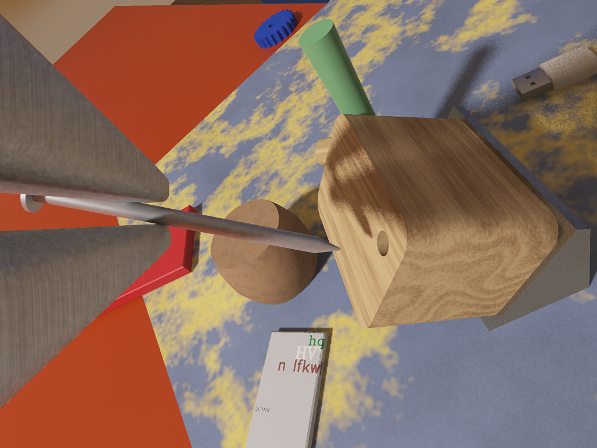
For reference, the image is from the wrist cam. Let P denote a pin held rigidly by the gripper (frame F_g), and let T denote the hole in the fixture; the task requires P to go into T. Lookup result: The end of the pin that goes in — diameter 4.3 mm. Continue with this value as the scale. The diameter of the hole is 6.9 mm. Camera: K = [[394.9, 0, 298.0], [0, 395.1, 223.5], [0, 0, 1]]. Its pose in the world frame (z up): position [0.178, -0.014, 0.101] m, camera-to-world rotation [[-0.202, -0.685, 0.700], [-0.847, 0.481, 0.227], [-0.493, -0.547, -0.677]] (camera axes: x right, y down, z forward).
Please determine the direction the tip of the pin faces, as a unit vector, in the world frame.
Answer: [-0.23, -0.70, -0.68]
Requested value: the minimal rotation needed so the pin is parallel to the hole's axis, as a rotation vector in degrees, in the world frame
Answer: [-5, -8, 10]
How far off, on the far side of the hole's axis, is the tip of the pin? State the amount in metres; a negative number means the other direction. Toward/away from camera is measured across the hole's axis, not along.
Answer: 0.000
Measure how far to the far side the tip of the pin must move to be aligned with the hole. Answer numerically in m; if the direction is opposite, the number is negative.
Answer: 0.000
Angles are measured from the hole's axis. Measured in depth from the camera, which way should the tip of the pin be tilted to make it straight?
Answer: Away from the camera
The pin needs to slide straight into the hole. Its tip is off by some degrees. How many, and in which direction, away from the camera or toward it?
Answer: 6 degrees, toward the camera.
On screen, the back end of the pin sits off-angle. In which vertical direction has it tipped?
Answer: Up
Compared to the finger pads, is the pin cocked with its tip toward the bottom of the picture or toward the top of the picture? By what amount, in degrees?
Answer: down, 12°
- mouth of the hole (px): [382, 243]
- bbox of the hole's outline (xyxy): [377, 230, 388, 256]
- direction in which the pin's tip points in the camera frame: [0.97, 0.19, 0.14]
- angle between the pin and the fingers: 81°
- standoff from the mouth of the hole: 0.012 m
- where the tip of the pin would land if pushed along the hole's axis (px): [382, 247]
